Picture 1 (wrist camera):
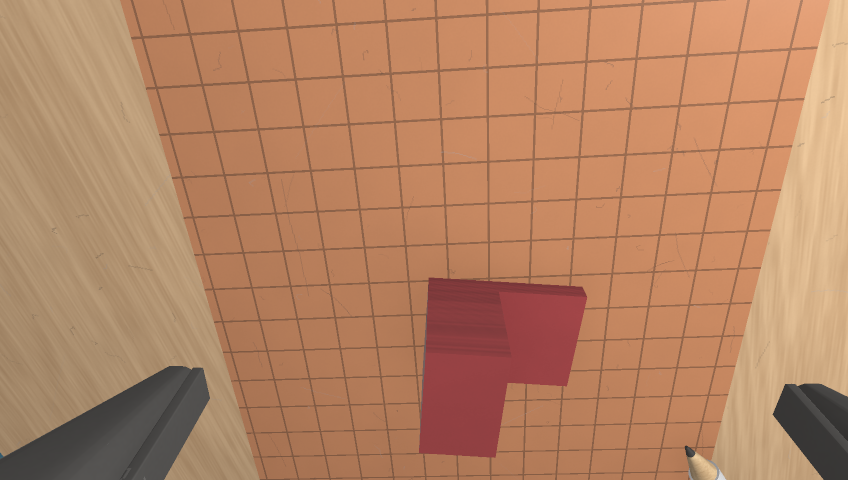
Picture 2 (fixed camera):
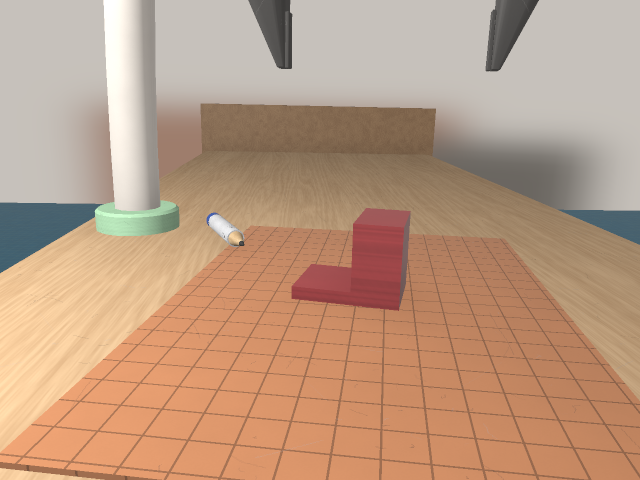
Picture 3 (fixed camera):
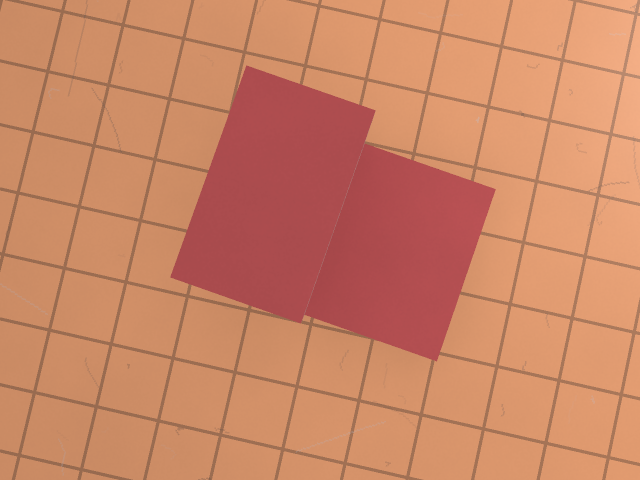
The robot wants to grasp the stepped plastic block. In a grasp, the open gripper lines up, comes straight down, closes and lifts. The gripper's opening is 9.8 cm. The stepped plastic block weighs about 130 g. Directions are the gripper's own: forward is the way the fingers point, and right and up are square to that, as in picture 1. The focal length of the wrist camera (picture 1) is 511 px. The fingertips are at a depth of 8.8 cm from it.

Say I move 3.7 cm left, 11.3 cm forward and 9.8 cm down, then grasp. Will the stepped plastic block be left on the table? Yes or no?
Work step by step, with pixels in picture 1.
Open fingertips: (265, 376) and (479, 382)
Their height above the table: 4.4 cm
Way in: a finger hits the stepped plastic block at (483, 401).
Answer: Yes
